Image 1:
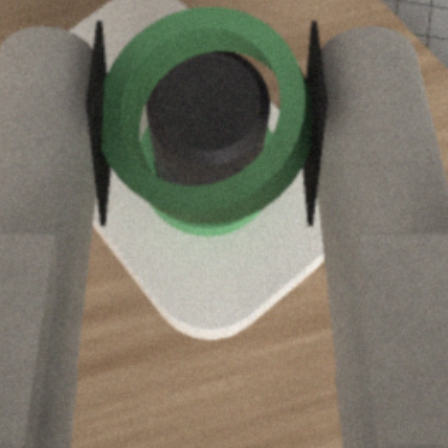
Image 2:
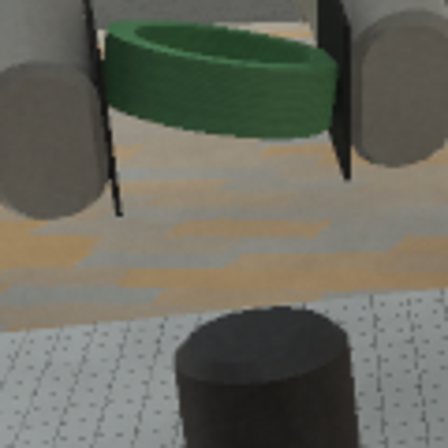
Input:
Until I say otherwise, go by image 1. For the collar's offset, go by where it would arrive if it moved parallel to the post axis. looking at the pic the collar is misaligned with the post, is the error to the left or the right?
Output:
to the right
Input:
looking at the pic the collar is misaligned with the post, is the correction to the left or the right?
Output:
to the left
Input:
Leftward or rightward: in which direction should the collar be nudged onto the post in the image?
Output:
Leftward
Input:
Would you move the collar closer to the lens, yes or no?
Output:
No
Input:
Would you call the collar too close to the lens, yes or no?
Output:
Yes
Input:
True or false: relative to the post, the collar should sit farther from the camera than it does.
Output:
True
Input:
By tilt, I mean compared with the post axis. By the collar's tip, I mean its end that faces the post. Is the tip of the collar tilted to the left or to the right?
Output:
The tip is tilted to the right.
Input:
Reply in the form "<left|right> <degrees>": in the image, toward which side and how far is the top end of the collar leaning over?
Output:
left 15
